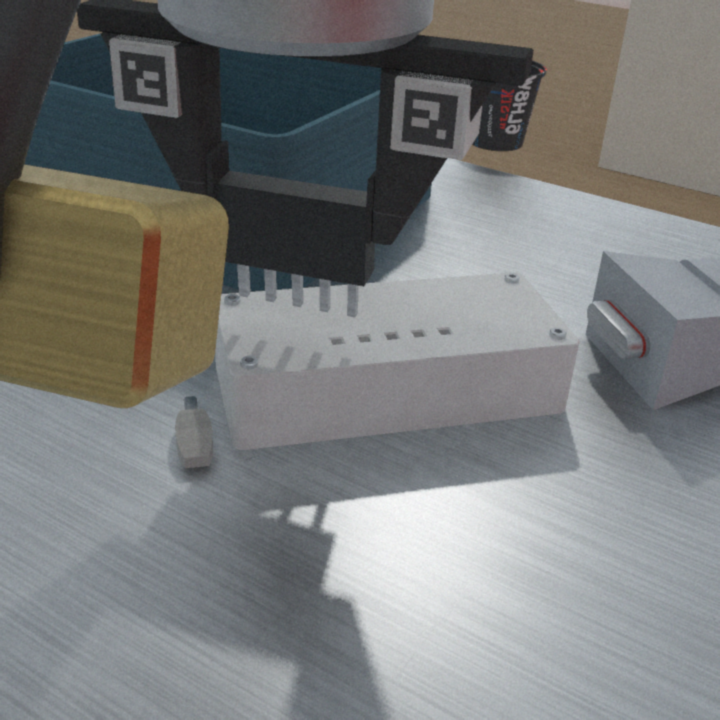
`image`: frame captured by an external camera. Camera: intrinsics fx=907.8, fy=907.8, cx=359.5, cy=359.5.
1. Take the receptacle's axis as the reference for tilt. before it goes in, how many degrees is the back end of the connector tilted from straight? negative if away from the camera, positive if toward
+3°
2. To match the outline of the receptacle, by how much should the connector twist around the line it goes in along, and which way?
Anticlockwise, 31°.
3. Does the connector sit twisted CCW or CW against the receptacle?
It sits twisted 31° CW.
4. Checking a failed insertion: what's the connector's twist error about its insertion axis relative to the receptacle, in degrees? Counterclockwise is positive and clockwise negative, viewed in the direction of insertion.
-31°
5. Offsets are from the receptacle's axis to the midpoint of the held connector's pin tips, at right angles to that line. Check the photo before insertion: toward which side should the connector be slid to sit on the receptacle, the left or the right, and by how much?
The right, 26.8 mm
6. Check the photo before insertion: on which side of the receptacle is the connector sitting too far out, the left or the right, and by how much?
The left, 26.8 mm
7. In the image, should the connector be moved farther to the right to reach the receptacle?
Yes
